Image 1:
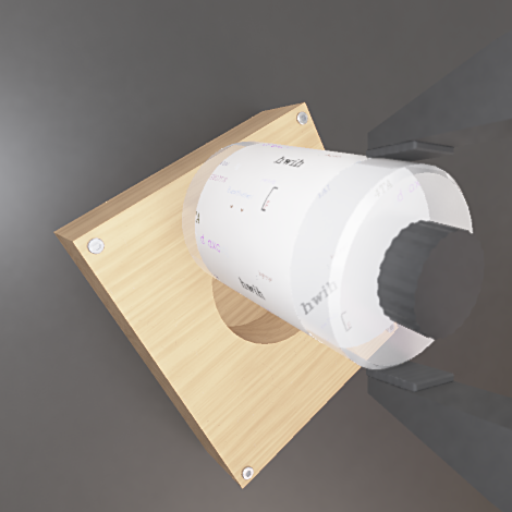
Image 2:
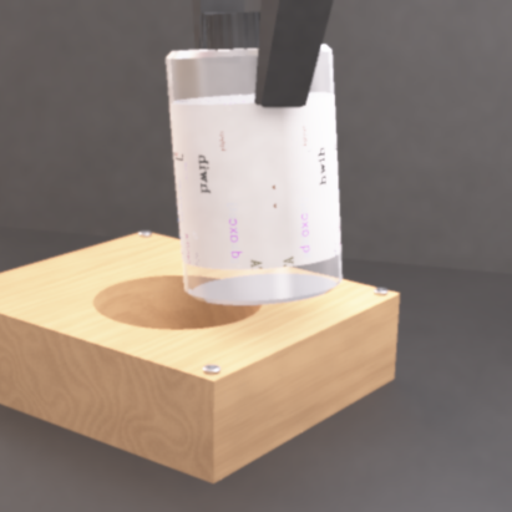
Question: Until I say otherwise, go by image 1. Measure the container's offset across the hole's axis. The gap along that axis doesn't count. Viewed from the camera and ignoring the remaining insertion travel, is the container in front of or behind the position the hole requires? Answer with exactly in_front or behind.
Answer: in_front
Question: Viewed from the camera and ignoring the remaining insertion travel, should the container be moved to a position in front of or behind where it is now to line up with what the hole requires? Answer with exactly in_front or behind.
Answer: behind
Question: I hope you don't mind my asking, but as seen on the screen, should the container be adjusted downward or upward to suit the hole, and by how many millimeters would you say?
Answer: Downward, 23.6 mm
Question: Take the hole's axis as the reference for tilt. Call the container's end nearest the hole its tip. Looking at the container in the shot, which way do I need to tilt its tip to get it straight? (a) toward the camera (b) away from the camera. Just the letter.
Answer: b
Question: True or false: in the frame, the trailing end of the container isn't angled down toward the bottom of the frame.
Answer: False
